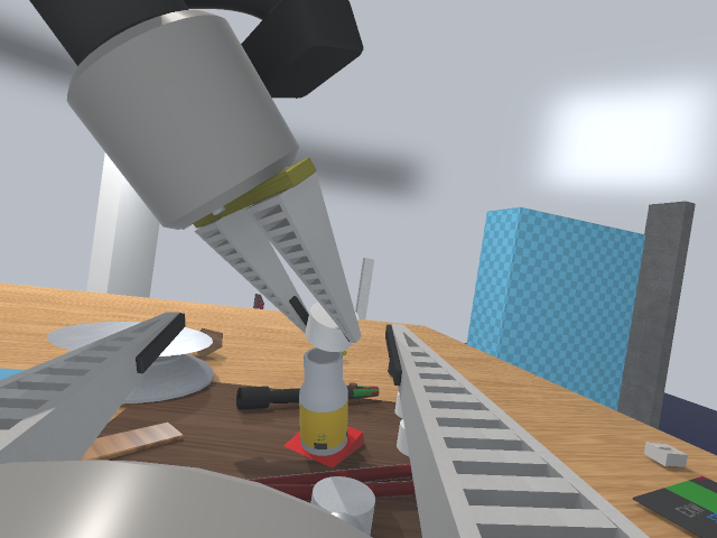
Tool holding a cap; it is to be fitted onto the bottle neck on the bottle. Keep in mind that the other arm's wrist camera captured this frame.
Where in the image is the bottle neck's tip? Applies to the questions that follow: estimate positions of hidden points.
[323, 355]
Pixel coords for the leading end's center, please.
[329, 336]
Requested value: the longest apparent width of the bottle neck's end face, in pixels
38 px
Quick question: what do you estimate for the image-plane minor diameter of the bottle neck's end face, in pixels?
18 px
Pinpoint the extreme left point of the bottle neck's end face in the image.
[304, 355]
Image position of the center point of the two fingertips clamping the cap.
[334, 337]
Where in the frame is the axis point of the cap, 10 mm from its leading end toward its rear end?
[333, 320]
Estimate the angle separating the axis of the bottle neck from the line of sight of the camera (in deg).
62 deg
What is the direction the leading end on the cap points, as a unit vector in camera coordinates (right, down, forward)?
[-0.24, 0.87, 0.43]
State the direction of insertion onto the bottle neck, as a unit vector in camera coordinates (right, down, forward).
[-0.02, 0.96, 0.26]
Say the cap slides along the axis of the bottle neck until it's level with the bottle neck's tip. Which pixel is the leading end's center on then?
[329, 355]
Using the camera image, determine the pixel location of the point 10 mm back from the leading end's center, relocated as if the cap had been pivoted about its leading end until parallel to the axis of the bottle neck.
[328, 318]
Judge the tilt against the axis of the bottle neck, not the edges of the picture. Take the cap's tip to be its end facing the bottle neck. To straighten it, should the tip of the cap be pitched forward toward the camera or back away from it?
The tip should be pitched forward toward the camera.
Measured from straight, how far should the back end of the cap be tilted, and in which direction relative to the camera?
12°, away from the camera
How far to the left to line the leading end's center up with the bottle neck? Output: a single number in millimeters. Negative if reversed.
3.0
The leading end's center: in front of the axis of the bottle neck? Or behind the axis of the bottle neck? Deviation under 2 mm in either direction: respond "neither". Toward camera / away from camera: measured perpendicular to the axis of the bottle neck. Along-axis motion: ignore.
neither
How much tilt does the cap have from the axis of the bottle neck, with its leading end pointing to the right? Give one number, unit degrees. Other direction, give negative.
-12
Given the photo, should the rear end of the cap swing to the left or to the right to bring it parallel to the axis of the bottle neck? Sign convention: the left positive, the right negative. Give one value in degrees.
12
